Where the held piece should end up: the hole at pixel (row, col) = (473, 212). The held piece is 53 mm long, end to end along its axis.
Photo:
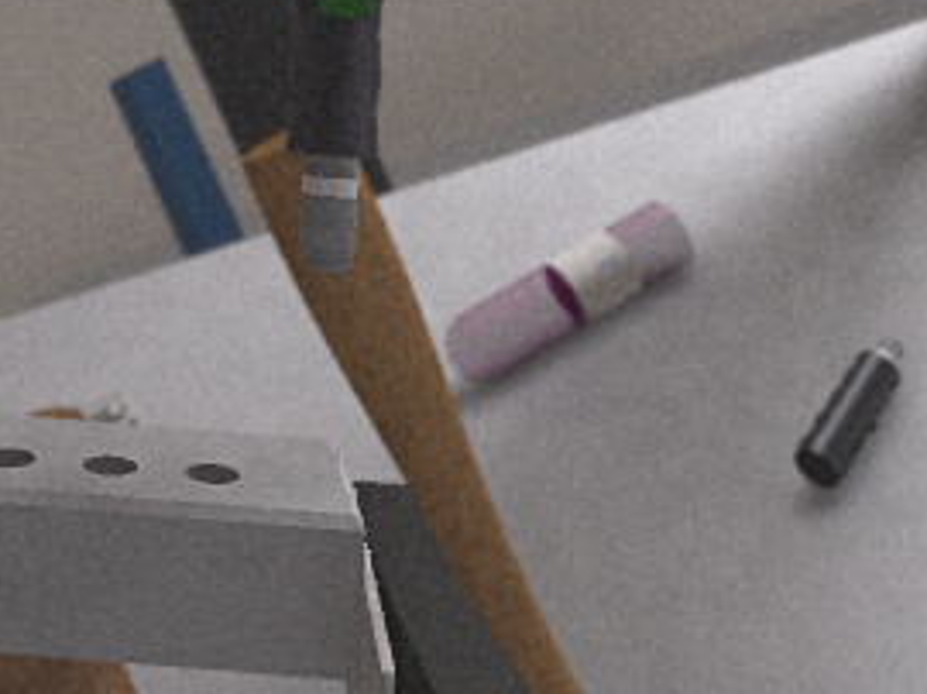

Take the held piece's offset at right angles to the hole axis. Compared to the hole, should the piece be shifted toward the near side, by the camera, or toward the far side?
Toward the far side, 20.5 mm.
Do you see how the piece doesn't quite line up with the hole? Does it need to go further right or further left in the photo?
It needs to go further left.
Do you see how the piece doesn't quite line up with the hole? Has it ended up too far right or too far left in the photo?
It's ended up too far right.
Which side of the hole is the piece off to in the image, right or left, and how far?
Right, 11.8 mm
